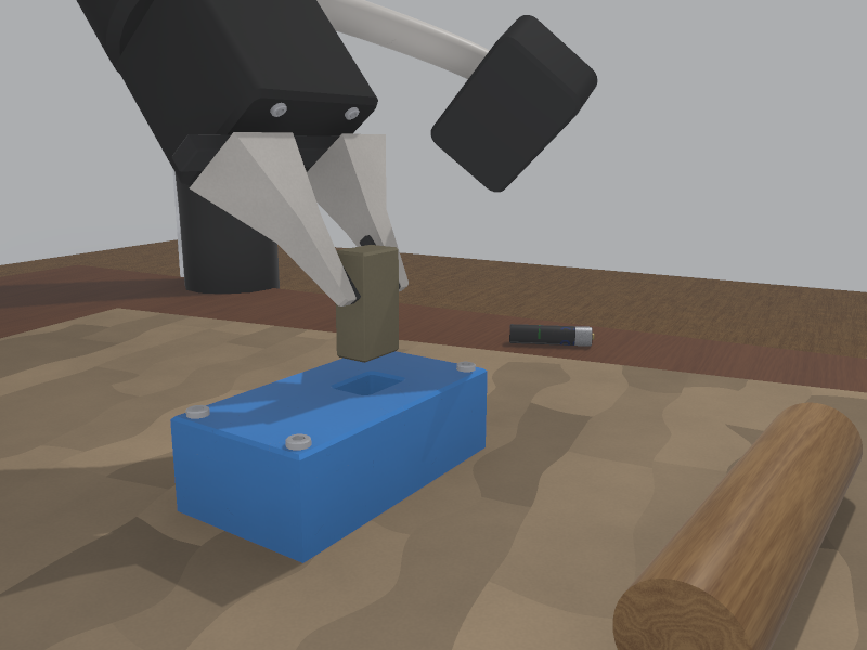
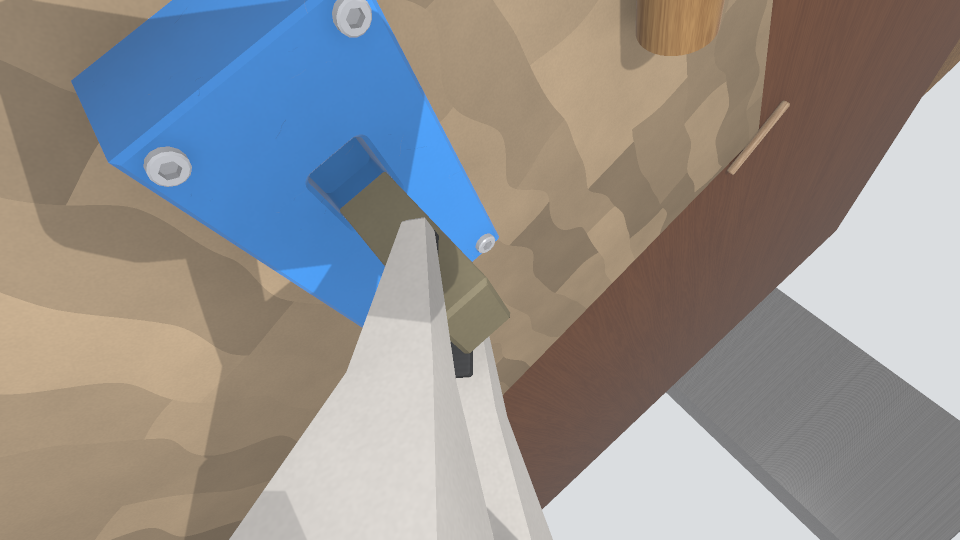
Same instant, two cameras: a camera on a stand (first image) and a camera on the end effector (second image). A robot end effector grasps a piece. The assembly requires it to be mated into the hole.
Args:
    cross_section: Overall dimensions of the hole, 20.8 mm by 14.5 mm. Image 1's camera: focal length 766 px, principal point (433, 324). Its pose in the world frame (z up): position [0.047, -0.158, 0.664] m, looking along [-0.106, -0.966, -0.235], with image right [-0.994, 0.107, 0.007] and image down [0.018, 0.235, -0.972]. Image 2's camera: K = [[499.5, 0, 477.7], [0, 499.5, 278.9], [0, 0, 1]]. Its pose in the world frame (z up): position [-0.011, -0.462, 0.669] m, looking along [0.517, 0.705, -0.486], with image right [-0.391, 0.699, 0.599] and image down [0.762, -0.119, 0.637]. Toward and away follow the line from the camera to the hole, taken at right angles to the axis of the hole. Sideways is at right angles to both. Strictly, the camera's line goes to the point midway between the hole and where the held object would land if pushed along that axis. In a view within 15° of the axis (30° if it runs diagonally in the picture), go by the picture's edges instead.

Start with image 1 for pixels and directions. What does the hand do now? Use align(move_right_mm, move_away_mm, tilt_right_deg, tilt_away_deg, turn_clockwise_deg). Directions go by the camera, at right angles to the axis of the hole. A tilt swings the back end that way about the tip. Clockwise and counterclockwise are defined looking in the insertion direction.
align(0.0, 0.0, 0, 0, 0)
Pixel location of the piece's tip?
(368, 354)
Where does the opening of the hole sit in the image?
(368, 382)
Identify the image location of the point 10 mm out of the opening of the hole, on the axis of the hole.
(368, 353)
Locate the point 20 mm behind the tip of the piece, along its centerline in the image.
(367, 294)
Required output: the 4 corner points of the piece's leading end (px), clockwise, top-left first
(339, 357), (371, 346), (396, 351), (364, 362)
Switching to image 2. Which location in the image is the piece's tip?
(380, 211)
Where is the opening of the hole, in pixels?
(358, 186)
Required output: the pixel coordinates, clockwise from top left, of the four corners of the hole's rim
(306, 181), (361, 135), (402, 191), (356, 230)
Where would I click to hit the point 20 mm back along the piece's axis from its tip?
(432, 270)
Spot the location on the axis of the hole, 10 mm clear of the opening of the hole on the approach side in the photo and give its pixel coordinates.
(381, 212)
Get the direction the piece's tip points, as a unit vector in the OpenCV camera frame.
[-0.60, -0.64, 0.49]
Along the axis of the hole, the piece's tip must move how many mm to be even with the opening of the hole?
9.7 mm
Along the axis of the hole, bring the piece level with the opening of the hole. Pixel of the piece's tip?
(358, 186)
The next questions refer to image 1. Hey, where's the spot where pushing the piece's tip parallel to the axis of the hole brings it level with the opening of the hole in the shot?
(368, 382)
